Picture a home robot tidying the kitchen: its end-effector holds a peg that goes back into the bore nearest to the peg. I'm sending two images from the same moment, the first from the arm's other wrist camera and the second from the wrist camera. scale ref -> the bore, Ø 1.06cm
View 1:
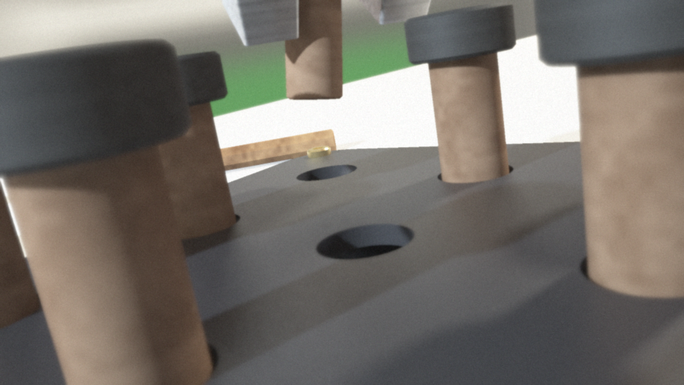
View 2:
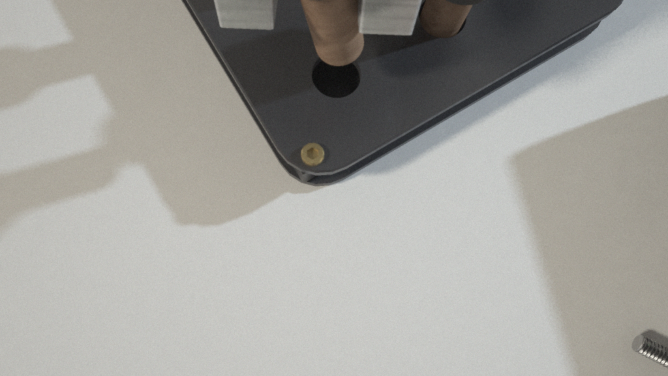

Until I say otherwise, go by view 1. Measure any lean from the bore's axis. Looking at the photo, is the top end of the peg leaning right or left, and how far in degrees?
Right, 8.7°

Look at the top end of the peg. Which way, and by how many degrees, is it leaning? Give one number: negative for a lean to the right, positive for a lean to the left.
-8.7°

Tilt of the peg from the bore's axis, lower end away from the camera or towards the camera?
Towards

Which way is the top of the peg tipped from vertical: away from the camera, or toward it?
away

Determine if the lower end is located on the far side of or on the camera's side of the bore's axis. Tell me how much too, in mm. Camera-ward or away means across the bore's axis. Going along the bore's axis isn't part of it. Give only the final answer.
Camera's side, 0.7 mm

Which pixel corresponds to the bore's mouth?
(326, 172)

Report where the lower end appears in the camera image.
(314, 99)

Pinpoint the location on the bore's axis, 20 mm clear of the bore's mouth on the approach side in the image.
(305, 53)

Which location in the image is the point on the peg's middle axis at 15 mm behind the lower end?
(312, 4)

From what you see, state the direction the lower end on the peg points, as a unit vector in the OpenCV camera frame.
[0.01, 0.98, 0.19]

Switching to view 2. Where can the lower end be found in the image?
(339, 44)

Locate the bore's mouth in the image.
(336, 74)

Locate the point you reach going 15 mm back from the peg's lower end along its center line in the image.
(330, 2)

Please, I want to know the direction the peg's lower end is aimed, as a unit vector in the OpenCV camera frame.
[0.11, 0.21, 0.97]

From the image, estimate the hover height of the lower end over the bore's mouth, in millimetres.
12.6 mm

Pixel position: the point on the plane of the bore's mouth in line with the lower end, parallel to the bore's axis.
(336, 71)

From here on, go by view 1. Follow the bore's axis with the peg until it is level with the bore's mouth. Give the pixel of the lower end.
(327, 173)
